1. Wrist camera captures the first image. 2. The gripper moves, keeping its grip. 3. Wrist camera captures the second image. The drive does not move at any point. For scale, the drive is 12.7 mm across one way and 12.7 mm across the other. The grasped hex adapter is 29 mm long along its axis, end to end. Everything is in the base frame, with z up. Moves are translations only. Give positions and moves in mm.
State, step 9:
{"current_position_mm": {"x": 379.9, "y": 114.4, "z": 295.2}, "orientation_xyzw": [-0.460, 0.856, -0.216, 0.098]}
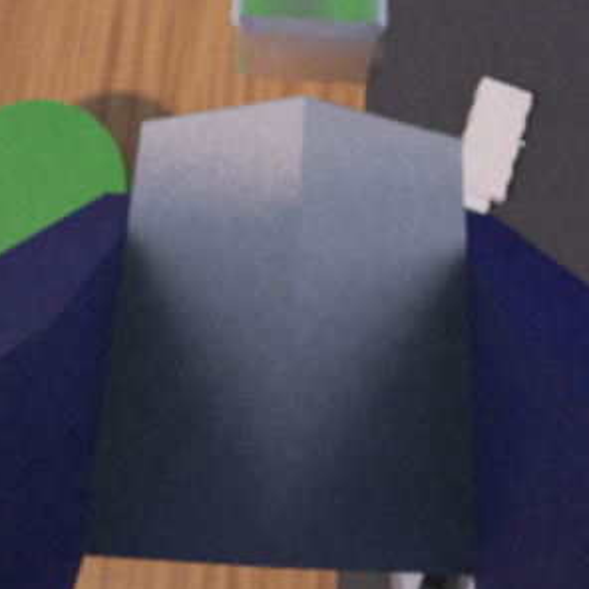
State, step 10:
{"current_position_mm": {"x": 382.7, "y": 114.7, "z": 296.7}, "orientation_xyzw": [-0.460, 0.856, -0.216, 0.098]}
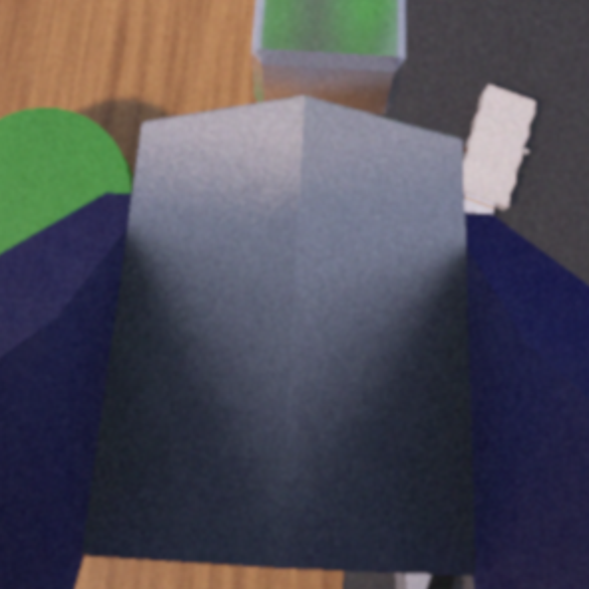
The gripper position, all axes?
{"x": 382.7, "y": 114.7, "z": 296.7}
